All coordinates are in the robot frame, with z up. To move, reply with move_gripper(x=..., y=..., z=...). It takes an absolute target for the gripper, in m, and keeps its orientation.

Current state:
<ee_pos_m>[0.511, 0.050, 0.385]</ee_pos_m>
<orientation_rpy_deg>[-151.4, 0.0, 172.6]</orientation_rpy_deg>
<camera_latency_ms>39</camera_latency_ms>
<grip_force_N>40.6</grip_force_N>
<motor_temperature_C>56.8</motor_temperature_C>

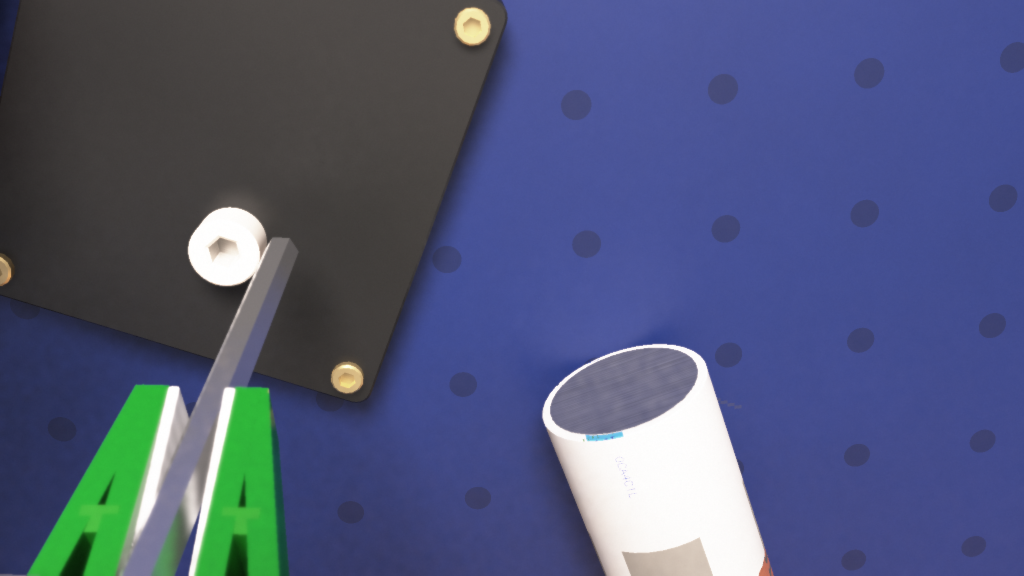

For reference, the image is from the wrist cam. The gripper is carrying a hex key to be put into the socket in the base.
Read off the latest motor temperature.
56.8 C
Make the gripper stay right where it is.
move_gripper(x=0.511, y=0.050, z=0.385)
